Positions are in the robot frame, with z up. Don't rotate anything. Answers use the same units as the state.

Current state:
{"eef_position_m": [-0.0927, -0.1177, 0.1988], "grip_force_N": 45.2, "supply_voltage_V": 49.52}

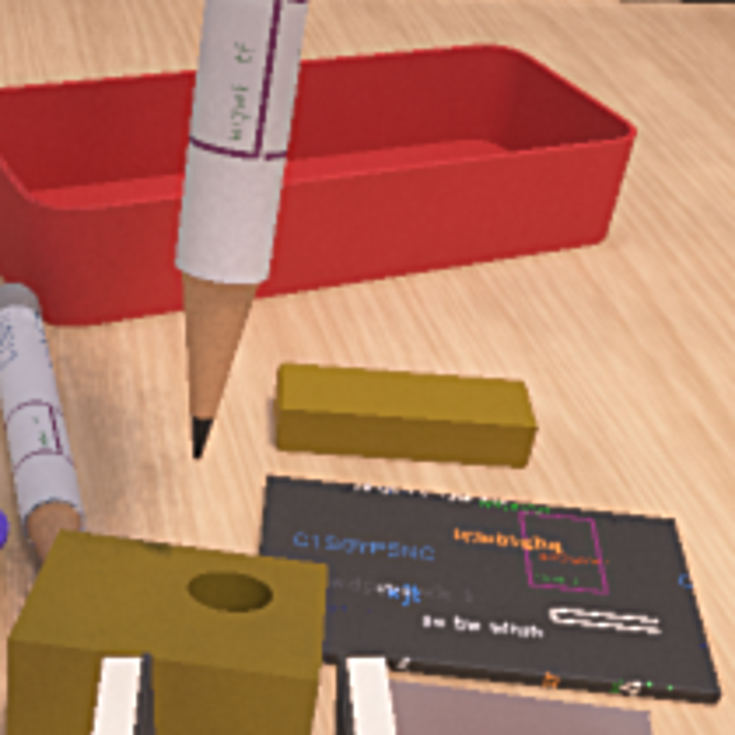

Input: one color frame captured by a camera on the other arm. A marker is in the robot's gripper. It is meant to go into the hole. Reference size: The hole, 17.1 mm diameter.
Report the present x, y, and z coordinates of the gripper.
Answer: [-0.0927, -0.1177, 0.1988]
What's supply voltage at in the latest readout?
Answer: 49.52 V
